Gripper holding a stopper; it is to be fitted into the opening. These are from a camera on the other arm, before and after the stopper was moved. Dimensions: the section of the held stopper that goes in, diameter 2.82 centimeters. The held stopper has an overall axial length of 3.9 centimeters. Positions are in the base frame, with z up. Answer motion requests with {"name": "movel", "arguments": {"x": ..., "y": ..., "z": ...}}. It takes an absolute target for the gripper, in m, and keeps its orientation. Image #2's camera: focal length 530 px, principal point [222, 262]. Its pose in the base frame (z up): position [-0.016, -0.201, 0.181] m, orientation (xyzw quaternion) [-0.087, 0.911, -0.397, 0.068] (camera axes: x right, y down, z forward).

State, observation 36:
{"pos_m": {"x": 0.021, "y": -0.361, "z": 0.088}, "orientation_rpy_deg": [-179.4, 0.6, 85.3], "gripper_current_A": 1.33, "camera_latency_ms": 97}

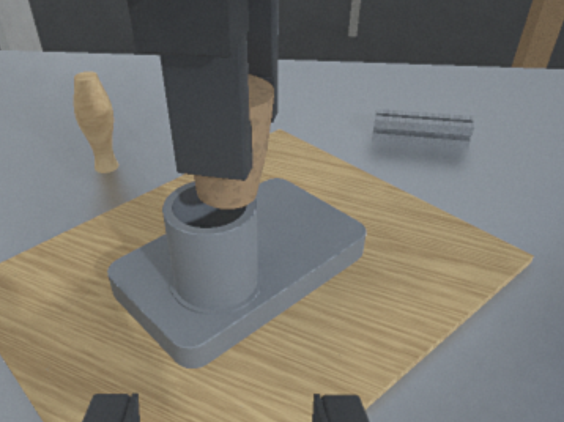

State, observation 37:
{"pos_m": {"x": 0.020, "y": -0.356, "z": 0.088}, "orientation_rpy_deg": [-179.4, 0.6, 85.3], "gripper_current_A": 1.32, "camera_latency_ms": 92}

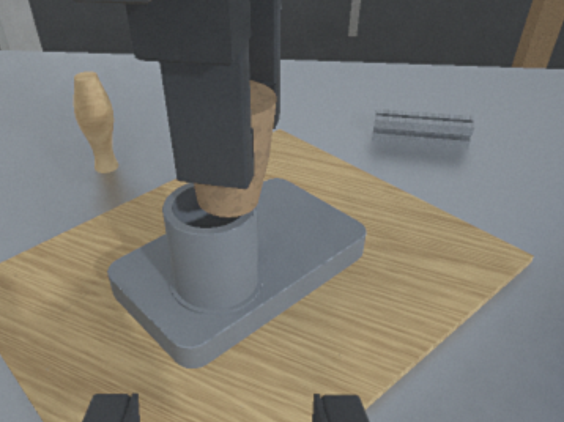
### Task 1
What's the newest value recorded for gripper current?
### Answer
1.32 A
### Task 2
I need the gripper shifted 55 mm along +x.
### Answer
{"name": "movel", "arguments": {"x": 0.075, "y": -0.356, "z": 0.088}}
